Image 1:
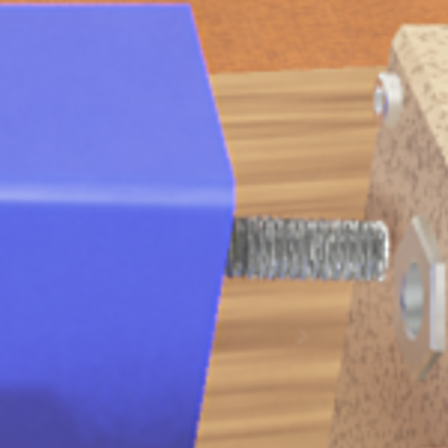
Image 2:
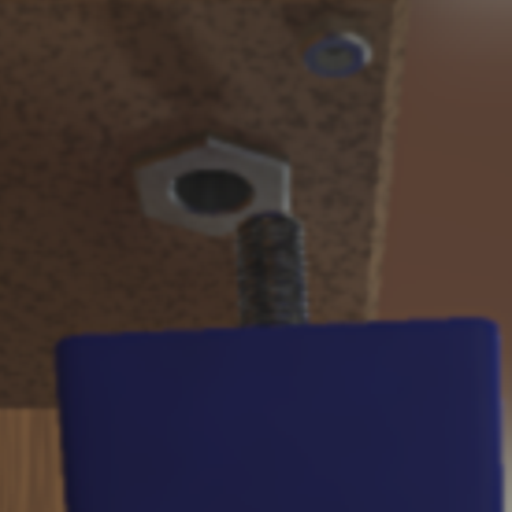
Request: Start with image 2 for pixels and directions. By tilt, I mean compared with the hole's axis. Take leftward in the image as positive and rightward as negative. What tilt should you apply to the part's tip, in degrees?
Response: -3°

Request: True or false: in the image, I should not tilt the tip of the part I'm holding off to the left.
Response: True

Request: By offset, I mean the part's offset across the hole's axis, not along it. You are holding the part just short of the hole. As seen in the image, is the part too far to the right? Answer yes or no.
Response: Yes

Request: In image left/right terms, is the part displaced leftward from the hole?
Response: No

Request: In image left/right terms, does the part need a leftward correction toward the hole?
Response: Yes
